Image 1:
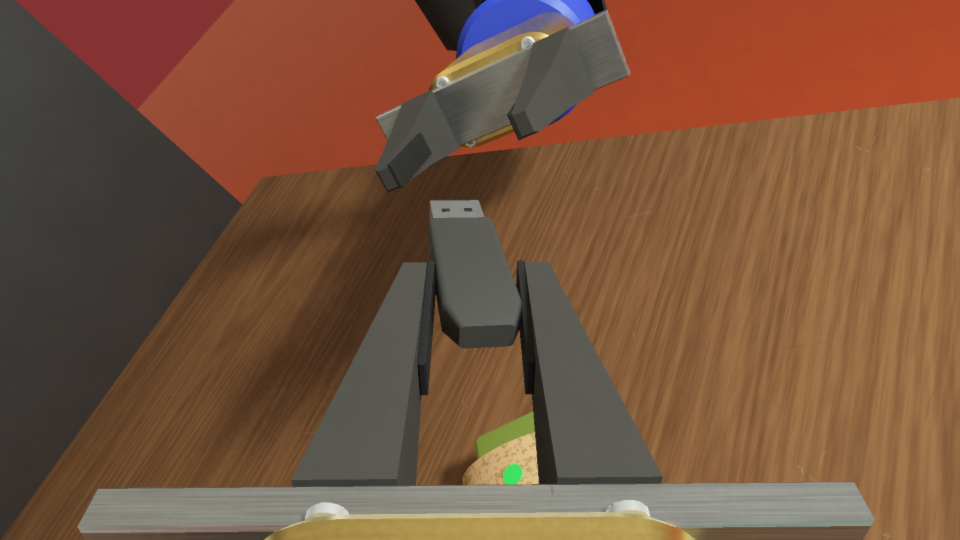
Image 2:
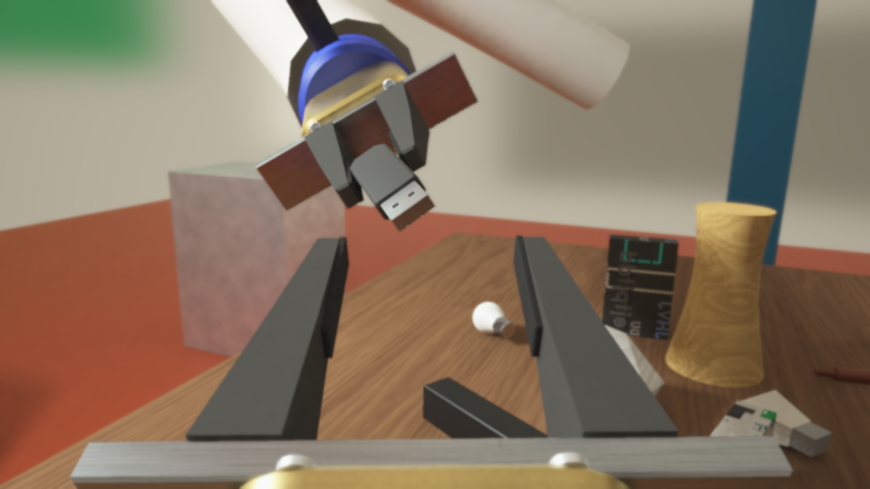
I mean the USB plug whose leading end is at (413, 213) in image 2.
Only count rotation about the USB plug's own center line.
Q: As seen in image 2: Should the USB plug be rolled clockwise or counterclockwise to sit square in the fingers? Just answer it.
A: Clockwise
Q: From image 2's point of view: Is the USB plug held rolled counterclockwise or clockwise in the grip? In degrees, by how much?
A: 3 degrees counterclockwise
